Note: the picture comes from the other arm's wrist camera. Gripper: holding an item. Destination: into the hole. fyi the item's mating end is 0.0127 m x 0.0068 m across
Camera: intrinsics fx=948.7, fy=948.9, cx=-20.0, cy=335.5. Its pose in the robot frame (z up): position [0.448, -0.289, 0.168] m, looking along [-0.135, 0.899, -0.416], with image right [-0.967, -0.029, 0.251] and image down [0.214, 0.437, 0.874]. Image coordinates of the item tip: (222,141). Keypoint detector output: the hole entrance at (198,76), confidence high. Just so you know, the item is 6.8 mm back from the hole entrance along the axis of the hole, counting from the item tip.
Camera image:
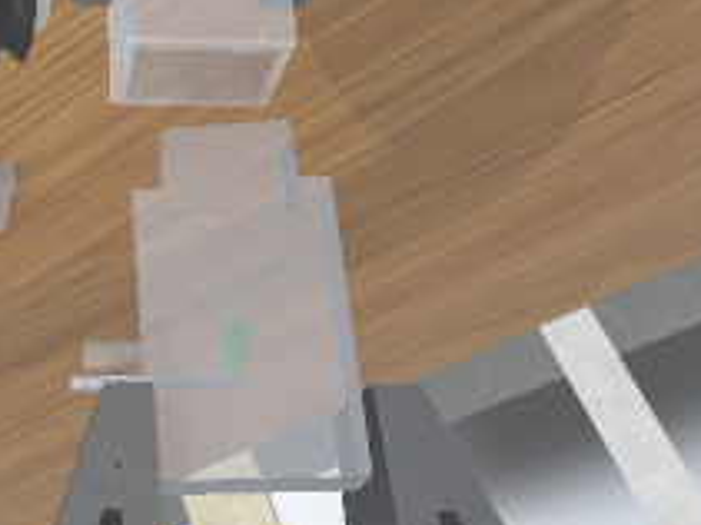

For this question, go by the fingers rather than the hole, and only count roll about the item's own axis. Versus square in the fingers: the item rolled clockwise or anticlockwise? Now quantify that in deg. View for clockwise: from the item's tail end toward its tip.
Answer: anticlockwise, 9.5°
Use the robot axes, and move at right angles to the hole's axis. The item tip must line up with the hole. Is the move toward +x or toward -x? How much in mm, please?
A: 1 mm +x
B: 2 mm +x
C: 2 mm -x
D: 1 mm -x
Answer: B
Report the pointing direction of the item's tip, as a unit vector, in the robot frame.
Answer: [-0.26, -0.09, -0.96]
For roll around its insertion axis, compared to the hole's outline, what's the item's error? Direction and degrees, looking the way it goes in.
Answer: Counterclockwise 9.5°
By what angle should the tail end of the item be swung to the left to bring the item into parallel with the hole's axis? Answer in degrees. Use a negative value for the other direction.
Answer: +1.1
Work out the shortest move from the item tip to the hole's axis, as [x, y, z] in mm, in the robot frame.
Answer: [2.4, -1.6, -0.5]
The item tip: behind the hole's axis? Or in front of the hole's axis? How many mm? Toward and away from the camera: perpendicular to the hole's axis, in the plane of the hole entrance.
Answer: behind, 2 mm
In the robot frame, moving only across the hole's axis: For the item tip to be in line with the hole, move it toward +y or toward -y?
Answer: -y
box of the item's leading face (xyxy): [163, 118, 286, 162]
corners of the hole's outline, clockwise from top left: (136,48), (279,51), (256,102), (124,99)
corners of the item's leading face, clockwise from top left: (163,129), (286,118), (278,153), (163,162)
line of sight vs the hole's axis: 54.4°
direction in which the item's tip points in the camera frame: [0.01, -0.93, 0.36]
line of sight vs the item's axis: 58.5°
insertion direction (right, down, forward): [0.03, -0.93, 0.36]
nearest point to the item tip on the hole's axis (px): (202,132)
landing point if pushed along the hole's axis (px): (218,86)
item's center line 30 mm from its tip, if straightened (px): (242,419)
